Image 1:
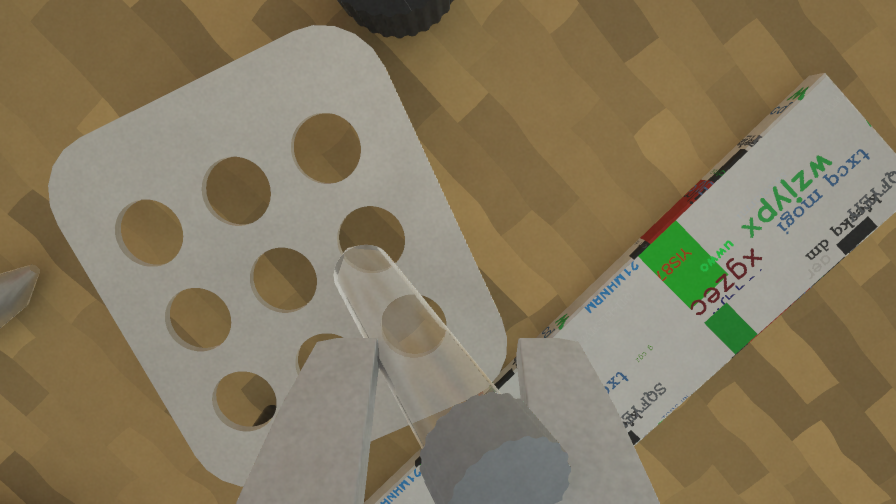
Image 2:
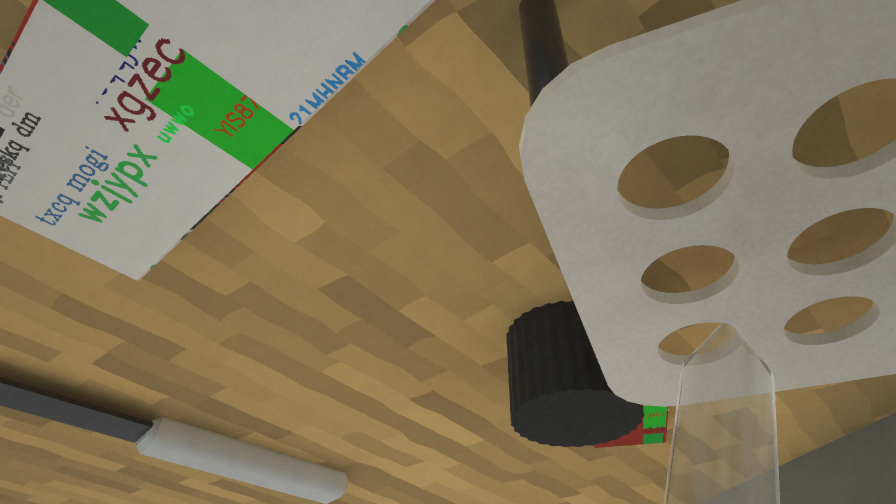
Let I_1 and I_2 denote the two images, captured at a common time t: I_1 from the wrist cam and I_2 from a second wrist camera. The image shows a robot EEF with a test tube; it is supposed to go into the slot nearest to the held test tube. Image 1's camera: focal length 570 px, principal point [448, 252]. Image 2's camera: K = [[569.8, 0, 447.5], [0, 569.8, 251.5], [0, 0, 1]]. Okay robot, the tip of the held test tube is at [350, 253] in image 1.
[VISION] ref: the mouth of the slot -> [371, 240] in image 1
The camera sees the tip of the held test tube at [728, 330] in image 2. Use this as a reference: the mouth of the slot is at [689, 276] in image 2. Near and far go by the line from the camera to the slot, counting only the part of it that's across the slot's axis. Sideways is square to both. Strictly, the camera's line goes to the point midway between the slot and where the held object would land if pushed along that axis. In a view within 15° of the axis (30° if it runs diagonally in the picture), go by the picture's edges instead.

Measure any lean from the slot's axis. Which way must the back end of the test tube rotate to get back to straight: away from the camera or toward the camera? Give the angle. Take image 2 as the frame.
Away from the camera, 22°
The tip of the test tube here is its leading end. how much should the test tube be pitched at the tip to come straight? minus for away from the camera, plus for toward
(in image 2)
+22°
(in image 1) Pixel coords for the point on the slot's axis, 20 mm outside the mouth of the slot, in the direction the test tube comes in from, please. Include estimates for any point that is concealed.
[354, 261]
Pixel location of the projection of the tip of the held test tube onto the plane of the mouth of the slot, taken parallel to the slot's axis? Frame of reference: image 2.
[707, 273]
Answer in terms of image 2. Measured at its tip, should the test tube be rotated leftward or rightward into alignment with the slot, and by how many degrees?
Leftward, 13°
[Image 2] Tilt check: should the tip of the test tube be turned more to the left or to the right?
left
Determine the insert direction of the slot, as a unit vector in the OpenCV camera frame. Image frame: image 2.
[0.02, -0.75, 0.66]
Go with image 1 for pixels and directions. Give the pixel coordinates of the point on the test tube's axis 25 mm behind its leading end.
[394, 318]
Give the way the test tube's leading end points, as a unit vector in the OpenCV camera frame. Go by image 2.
[0.39, -0.54, 0.75]
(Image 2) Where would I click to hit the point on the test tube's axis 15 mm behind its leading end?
[724, 419]
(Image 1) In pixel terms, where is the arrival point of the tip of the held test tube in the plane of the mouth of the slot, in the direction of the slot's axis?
[359, 244]
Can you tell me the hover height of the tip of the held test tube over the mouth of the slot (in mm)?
9.3
